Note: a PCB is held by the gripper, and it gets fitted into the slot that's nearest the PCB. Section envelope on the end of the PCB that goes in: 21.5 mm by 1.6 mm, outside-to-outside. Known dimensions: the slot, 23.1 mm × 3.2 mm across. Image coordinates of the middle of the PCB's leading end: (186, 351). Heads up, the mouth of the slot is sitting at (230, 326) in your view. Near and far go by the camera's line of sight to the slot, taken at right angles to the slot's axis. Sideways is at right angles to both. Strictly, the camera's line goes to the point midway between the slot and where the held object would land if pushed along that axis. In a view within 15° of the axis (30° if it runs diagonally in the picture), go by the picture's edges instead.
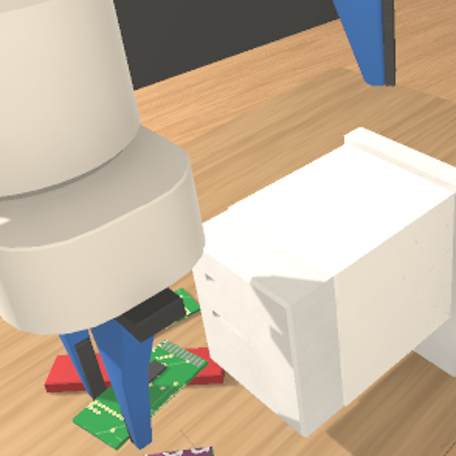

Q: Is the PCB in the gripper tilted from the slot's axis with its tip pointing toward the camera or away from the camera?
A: away
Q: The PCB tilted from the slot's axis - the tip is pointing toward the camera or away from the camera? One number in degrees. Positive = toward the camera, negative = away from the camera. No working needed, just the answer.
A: -8
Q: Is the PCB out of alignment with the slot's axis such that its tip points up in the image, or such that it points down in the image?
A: up
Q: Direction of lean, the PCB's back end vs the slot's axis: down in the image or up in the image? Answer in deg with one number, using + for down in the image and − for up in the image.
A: 8
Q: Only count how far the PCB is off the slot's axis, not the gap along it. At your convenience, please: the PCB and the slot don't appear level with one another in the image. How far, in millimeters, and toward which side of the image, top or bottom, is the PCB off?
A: Toward the top, 2 mm
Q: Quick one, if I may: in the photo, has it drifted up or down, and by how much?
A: Up, 2 mm
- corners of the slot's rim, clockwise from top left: (212, 309), (249, 338), (250, 344), (213, 315)
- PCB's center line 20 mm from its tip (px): (145, 388)
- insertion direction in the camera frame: [0.69, -0.39, 0.61]
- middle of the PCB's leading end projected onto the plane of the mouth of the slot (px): (227, 324)
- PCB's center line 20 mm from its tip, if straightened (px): (138, 383)
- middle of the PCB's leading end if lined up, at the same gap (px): (190, 354)
